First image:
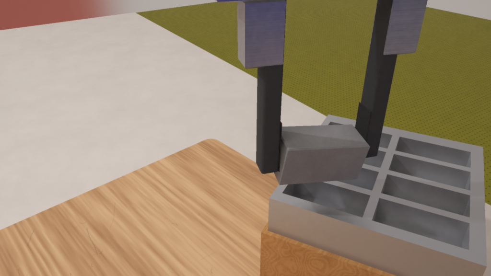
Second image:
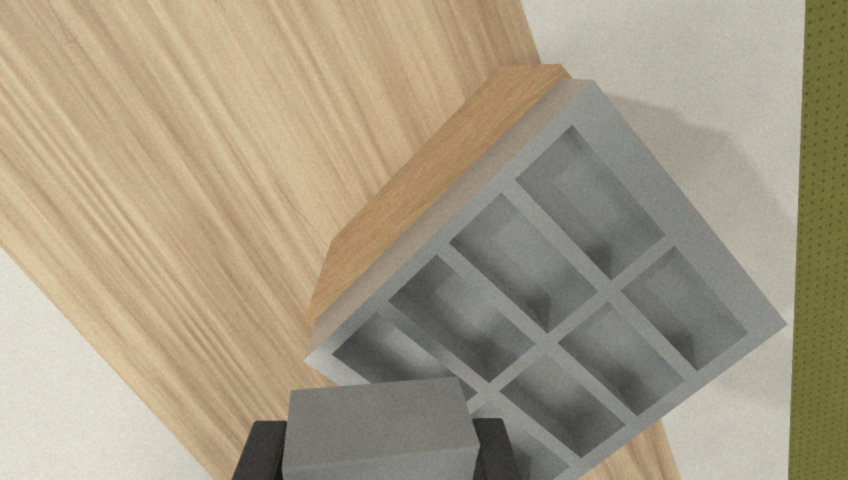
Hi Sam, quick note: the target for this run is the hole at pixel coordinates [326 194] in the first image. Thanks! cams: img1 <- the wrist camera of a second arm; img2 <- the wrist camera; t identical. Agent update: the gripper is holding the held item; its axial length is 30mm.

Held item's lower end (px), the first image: (312, 170)
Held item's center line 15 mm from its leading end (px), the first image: (317, 153)
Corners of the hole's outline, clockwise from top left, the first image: (294, 174), (370, 195), (362, 217), (282, 193)
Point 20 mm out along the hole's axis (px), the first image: (329, 171)
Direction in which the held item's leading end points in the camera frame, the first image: [-0.14, 0.81, 0.58]
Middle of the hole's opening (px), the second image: (407, 374)
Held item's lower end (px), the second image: (376, 407)
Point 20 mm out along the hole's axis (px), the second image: (409, 409)
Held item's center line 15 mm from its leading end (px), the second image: (380, 443)
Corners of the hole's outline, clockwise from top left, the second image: (331, 354), (376, 311), (478, 392), (434, 429)
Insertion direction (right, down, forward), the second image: [-0.07, -0.36, 0.93]
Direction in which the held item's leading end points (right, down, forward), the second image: [-0.18, -0.47, 0.87]
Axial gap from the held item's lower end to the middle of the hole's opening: 21.5 mm
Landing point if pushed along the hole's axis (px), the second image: (377, 369)
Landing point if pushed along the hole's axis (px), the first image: (309, 195)

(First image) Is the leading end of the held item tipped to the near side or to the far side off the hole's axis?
Far side

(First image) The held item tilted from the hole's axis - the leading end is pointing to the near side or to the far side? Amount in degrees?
3° to the far side

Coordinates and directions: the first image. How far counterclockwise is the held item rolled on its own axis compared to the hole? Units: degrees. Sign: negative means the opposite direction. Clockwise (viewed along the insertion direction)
42

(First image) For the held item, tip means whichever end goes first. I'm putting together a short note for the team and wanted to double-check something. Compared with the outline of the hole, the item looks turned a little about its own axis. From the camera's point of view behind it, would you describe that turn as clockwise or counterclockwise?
Counterclockwise

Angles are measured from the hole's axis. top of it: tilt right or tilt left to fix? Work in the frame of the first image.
left

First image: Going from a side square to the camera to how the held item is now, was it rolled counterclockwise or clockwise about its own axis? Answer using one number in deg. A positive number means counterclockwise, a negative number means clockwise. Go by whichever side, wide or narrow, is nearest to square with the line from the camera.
33

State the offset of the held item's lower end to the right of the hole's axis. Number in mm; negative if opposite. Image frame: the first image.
-11.6

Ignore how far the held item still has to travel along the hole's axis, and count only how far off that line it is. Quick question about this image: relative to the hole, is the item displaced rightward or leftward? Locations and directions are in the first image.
It's displaced leftward.

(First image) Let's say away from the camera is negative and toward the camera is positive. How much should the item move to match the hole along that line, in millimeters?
-3.6 mm

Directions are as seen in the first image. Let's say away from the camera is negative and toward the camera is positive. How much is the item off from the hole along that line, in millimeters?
+3.6 mm

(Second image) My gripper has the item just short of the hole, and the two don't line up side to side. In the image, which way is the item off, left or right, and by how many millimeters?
Left, 11.8 mm

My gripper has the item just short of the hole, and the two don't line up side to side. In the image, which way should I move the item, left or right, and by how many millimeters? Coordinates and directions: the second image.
Right, 11.8 mm
